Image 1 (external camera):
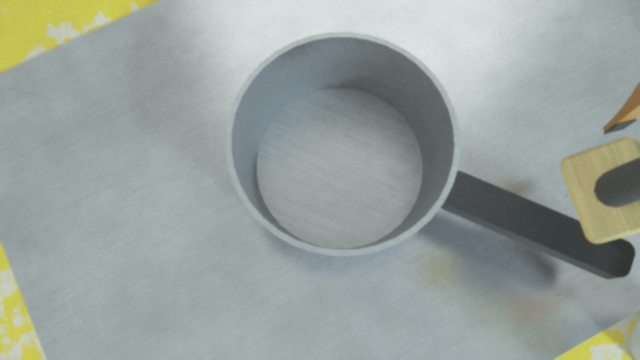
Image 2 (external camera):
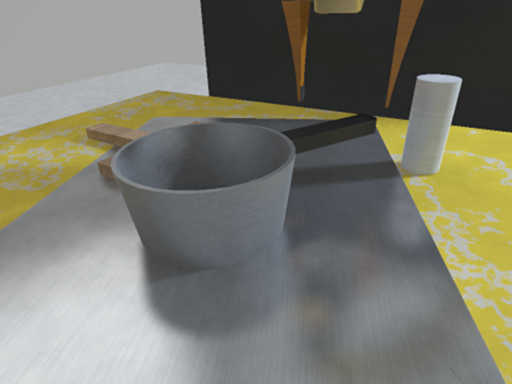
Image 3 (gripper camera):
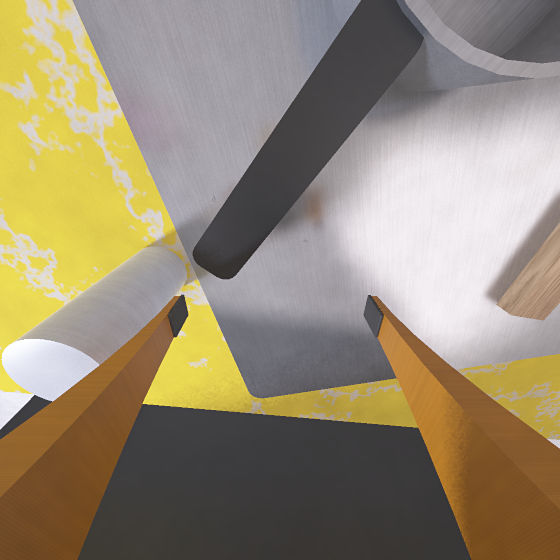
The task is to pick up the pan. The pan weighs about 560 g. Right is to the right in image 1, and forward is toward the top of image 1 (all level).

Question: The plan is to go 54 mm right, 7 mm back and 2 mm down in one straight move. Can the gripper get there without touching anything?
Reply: Yes
